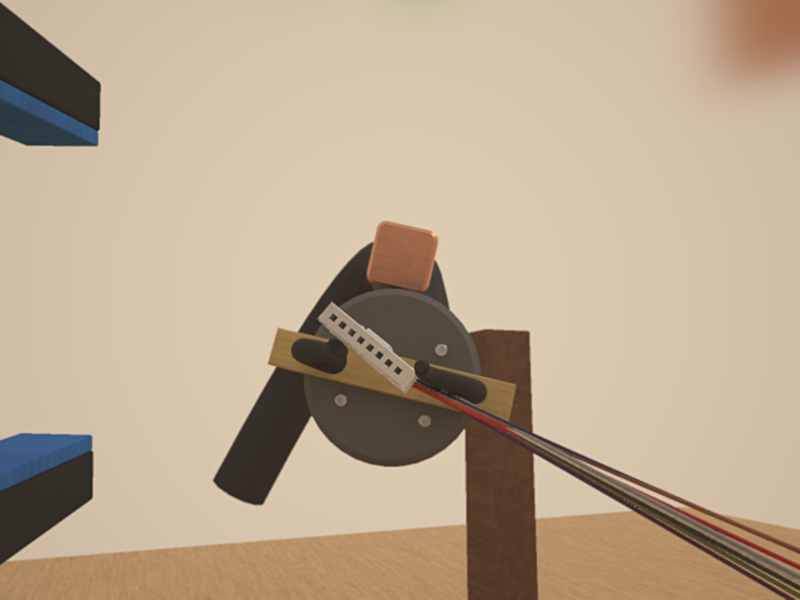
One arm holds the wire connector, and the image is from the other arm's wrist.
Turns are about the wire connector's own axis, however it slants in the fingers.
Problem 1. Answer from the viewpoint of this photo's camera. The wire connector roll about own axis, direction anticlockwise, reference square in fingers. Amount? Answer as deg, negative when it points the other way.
-26

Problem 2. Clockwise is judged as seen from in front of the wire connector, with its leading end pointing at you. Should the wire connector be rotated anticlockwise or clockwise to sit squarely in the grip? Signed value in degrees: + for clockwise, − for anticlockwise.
-26
